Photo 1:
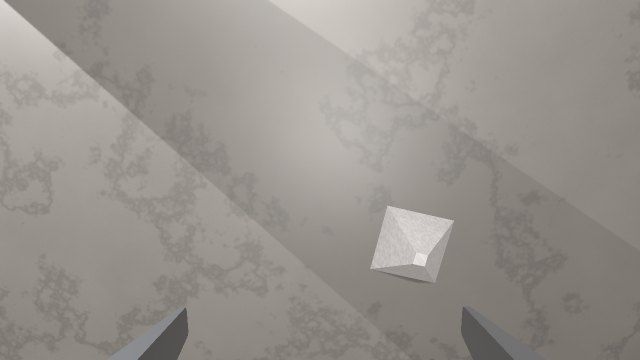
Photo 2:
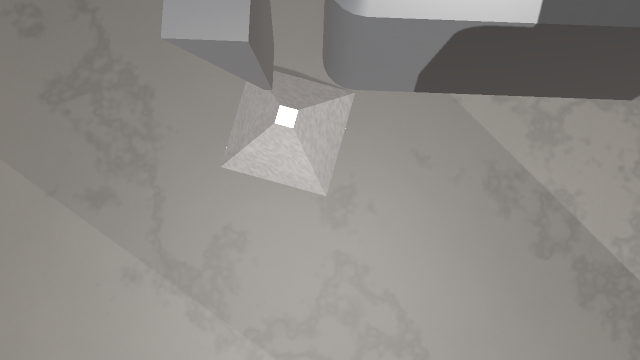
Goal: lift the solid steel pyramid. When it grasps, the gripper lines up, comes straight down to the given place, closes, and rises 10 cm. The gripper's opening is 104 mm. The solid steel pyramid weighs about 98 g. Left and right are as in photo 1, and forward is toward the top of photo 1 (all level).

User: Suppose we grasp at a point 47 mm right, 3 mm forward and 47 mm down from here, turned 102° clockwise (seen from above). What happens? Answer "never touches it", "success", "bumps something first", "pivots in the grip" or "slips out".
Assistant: never touches it
